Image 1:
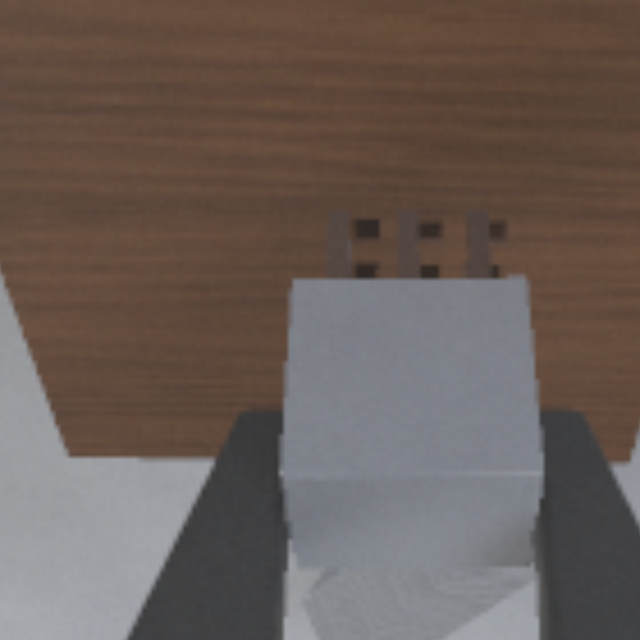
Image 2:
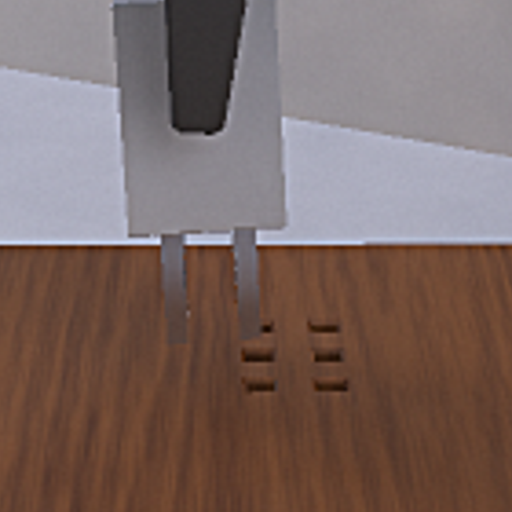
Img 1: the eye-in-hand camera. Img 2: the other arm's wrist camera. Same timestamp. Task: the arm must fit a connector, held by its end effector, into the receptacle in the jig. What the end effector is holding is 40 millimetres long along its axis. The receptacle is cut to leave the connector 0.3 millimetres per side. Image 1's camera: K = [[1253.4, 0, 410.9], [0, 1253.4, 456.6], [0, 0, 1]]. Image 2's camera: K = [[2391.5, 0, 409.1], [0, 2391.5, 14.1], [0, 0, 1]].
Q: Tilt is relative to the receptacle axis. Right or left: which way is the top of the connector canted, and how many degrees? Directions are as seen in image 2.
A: Left, 4 degrees
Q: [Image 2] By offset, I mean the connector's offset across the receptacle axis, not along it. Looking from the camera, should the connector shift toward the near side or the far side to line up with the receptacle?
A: Far side
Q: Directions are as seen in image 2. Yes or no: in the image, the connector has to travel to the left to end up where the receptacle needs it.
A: No
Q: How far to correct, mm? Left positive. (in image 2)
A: -9.4 mm
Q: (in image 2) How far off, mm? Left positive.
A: 9.4 mm
